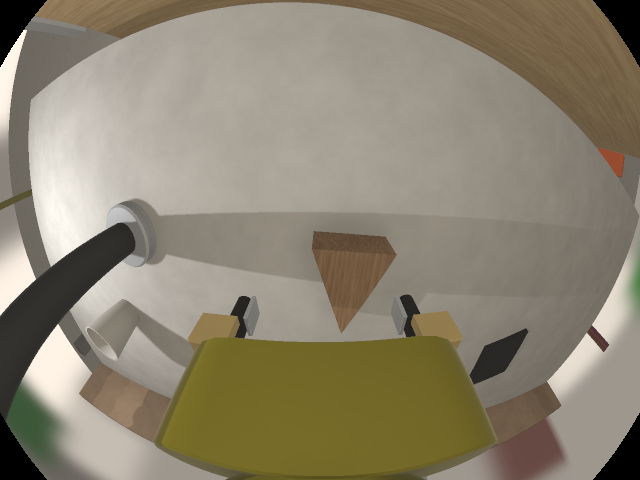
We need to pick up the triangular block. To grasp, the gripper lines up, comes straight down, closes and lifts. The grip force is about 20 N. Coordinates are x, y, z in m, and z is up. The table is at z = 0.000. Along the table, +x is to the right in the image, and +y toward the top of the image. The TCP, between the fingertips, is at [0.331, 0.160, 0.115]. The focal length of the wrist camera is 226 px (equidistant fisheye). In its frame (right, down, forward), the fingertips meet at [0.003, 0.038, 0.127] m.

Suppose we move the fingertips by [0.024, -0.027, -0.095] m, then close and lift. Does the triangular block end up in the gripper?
Yes
